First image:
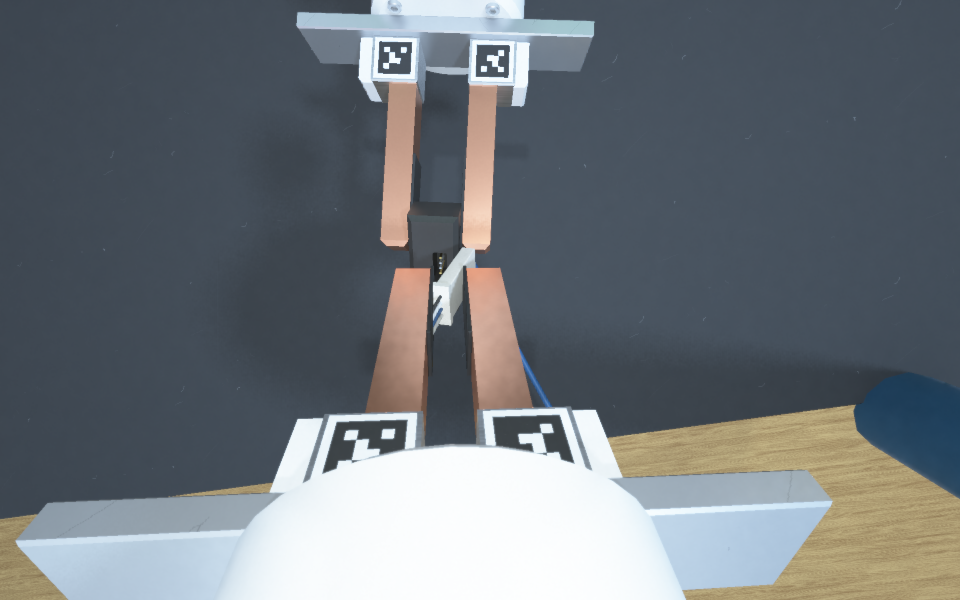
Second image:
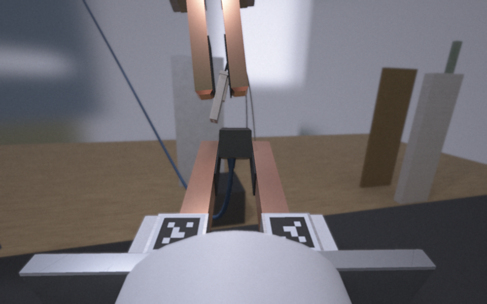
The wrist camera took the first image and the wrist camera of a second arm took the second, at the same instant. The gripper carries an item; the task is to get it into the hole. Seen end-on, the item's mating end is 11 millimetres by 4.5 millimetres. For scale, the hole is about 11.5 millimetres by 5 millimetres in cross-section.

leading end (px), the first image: [469, 262]
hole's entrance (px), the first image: [439, 267]
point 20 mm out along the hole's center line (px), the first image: [432, 296]
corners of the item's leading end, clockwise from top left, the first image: [461, 247], [475, 248], [476, 277], [463, 276]
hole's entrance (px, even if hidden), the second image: [231, 132]
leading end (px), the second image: [213, 121]
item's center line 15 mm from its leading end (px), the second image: [219, 97]
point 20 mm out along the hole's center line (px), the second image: [231, 100]
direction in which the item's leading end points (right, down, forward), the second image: [-0.21, 0.97, -0.07]
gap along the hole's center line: 5.7 mm
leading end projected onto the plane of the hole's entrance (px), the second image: [213, 130]
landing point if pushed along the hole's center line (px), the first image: [470, 255]

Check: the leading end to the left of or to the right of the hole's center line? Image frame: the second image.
left

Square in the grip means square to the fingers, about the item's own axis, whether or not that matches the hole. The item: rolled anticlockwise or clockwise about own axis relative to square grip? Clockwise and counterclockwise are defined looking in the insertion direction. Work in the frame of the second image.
anticlockwise

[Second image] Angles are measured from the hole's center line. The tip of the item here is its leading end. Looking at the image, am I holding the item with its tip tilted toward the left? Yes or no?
Yes

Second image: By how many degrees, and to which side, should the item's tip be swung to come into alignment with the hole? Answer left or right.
12.1 degrees, right

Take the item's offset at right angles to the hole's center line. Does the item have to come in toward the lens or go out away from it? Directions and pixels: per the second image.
out

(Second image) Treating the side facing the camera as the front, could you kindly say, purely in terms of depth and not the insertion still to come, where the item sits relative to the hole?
In front of it
